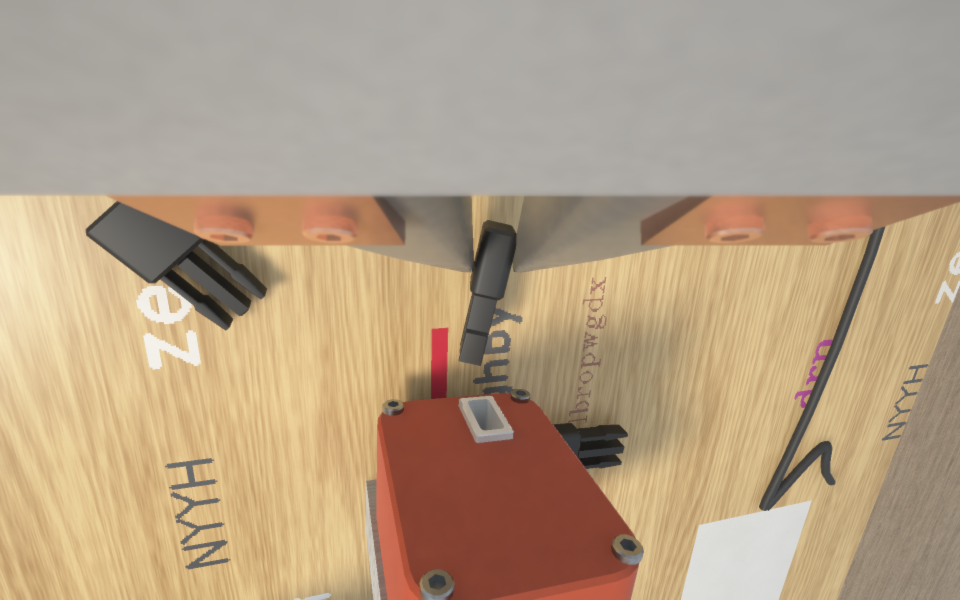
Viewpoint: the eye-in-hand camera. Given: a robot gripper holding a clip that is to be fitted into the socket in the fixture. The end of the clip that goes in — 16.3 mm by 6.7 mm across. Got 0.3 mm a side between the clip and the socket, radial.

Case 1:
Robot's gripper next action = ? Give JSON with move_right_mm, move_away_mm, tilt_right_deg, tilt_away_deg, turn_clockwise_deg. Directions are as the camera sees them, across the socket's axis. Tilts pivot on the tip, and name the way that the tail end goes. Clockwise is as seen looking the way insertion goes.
{"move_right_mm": 6.2, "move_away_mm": -3.8, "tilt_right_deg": -8, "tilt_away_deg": -4, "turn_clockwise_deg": -17}
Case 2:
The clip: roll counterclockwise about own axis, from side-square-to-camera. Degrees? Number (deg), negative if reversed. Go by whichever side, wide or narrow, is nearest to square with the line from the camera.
4
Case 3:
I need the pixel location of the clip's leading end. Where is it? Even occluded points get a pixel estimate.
(470, 354)
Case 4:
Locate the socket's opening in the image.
(485, 413)
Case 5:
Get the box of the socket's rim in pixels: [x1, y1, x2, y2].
[466, 398, 505, 430]
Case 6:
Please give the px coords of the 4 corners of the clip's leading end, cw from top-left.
(460, 343), (480, 348), (481, 366), (458, 361)
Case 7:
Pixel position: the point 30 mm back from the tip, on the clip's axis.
(492, 259)
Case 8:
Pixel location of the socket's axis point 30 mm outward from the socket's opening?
(493, 324)
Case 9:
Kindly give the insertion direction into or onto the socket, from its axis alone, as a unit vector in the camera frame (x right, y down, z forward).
[-0.08, 0.94, 0.33]
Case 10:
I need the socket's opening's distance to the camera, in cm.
16.0 cm
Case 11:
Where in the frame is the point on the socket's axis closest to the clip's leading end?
(490, 361)
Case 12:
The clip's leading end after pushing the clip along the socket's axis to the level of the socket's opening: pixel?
(466, 405)
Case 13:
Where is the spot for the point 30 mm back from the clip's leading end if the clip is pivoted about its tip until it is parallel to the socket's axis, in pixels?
(477, 259)
